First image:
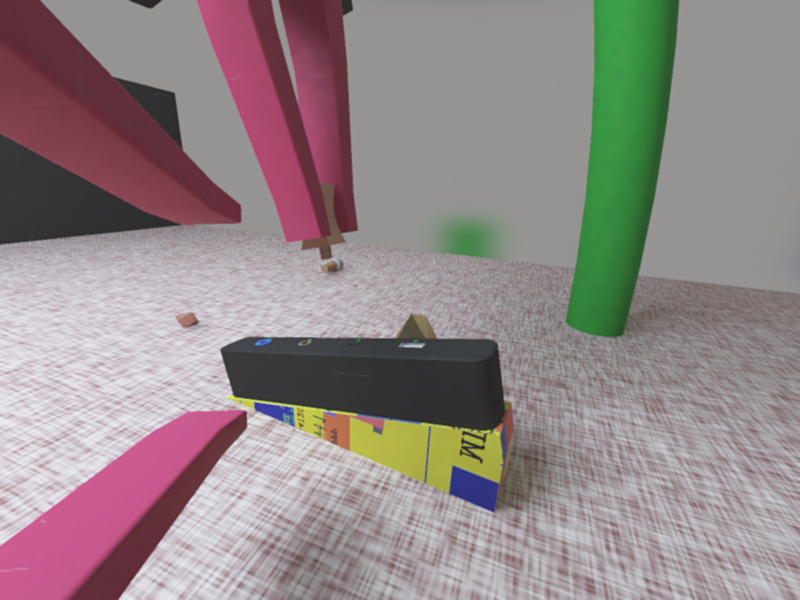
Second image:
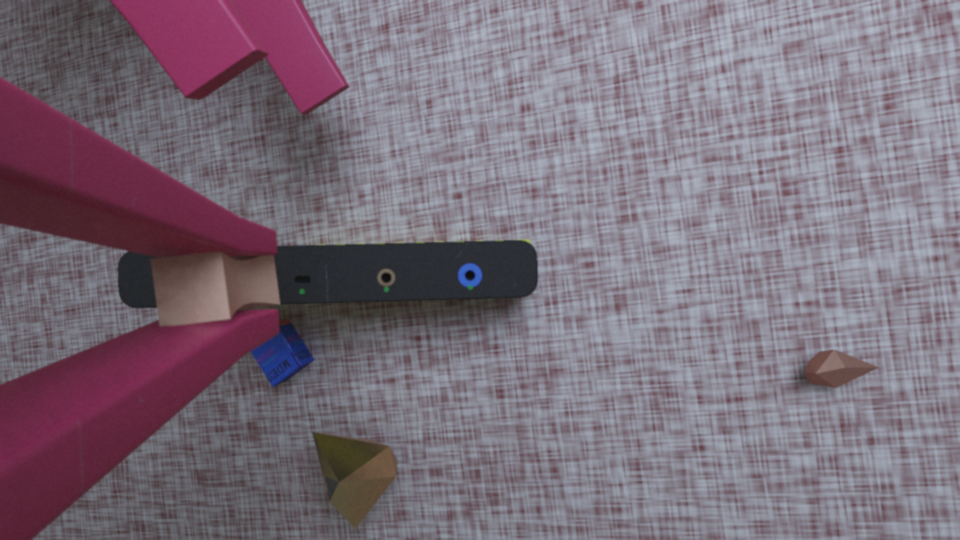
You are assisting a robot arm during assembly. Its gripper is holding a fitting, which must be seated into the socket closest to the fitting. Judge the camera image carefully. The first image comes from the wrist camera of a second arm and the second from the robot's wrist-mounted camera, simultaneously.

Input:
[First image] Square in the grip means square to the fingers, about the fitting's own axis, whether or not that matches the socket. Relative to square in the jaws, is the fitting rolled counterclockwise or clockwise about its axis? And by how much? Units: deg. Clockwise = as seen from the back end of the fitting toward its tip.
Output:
counterclockwise, 5°

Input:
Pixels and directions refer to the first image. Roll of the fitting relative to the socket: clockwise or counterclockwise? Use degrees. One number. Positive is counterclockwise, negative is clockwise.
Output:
5

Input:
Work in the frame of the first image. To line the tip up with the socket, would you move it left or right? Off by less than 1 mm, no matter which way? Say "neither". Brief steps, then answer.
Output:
Tip at (327, 259), socket at (353, 343)
Gap along the axis ≈ 44.0 mm
Pushed straight in, it lands at (345, 345)
Its miss has a component of 8.5 px left
Scale that way ≈ 2.01 px/mm
Offset = 8.5 / 2.01 = 4.2 mm
Answer: right

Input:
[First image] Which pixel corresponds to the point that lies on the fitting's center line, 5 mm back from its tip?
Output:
(324, 248)

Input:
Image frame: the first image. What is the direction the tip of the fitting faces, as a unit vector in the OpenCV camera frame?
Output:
[0.17, 0.97, 0.20]

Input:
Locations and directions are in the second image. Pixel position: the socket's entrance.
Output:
(302, 279)

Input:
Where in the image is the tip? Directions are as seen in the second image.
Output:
(258, 279)

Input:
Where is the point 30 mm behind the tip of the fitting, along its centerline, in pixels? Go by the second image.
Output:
(199, 287)

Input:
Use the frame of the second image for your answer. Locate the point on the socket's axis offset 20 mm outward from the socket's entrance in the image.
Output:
(280, 282)

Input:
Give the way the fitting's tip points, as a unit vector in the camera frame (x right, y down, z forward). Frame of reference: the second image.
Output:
[-0.03, -0.02, 1.00]

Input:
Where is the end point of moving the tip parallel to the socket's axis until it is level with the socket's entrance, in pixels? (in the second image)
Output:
(311, 274)
